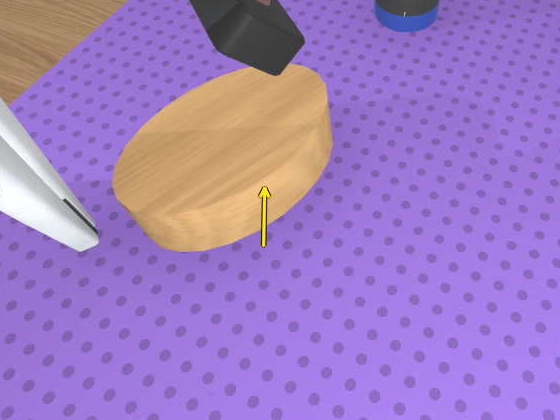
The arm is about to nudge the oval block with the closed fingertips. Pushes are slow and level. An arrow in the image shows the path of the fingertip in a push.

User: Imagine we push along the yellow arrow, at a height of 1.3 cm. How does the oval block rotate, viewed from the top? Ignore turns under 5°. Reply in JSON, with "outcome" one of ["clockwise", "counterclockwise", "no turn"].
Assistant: {"outcome": "counterclockwise"}
